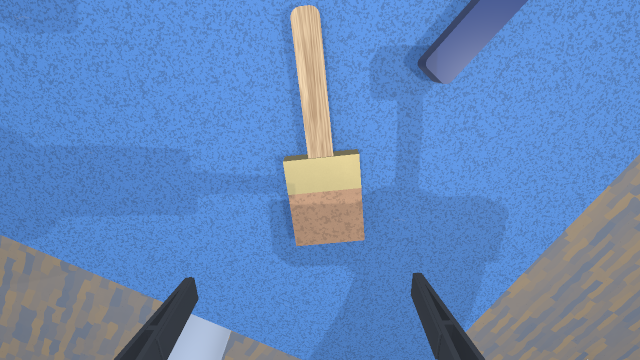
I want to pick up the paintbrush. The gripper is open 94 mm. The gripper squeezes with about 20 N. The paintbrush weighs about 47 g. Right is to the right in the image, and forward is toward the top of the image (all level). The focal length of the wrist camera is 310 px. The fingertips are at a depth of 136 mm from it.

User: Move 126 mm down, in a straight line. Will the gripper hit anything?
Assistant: Yes

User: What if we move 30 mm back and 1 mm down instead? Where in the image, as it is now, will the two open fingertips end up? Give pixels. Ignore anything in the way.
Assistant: [206, 337] and [404, 333]

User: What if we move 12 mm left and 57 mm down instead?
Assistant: [212, 224] and [366, 220]
